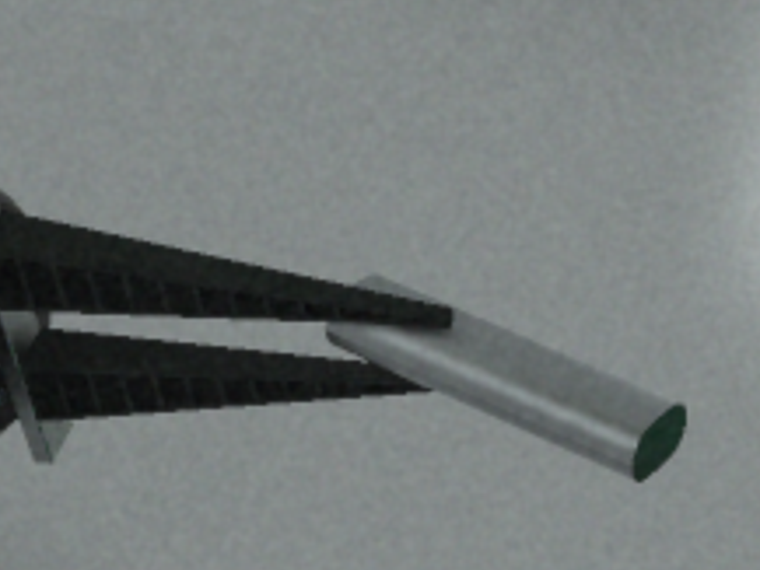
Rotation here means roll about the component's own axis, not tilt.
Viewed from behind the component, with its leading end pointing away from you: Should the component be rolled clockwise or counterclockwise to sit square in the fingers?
clockwise
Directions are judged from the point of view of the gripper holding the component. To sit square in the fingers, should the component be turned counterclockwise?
no
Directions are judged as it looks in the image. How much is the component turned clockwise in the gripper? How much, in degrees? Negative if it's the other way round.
10
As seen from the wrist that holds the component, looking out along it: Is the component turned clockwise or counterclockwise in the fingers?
counterclockwise
